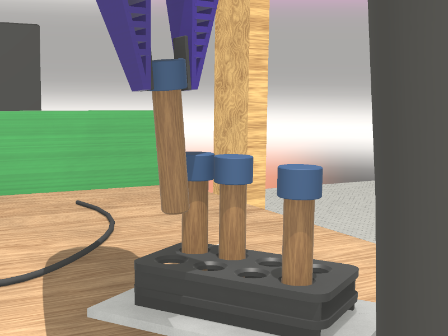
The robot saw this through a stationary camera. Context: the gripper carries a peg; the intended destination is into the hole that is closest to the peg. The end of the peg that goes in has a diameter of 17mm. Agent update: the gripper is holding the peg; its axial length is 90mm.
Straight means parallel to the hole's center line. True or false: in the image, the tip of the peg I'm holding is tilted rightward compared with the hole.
True
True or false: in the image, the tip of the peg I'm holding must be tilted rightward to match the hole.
False
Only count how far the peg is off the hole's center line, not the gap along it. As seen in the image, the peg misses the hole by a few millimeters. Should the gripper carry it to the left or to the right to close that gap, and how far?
To the left, 2.5 mm
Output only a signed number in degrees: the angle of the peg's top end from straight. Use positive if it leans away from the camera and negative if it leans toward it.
-5
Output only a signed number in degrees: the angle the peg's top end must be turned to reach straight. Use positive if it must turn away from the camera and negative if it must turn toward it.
5
